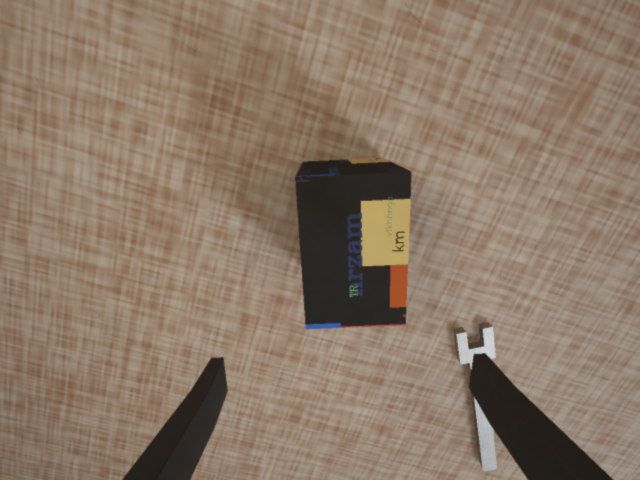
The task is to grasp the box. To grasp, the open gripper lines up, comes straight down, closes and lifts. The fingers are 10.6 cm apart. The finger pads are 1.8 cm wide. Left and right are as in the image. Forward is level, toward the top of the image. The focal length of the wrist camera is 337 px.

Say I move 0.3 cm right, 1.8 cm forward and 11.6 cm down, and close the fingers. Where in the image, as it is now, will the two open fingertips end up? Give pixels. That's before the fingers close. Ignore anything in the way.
(269, 246) and (411, 243)

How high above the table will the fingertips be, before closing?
2.5 cm

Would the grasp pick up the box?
Yes

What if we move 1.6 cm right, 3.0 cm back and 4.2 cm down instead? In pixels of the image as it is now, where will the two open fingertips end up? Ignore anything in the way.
(277, 367) and (460, 364)

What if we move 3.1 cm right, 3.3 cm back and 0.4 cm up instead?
(297, 441) and (533, 438)

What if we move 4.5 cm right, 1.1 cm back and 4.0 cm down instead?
(328, 340) and (519, 337)

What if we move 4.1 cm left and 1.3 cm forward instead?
(127, 349) and (378, 345)

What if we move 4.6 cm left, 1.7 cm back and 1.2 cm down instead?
(140, 385) and (359, 382)

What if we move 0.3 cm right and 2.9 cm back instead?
(238, 425) and (469, 422)

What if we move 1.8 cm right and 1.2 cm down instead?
(272, 357) and (500, 353)
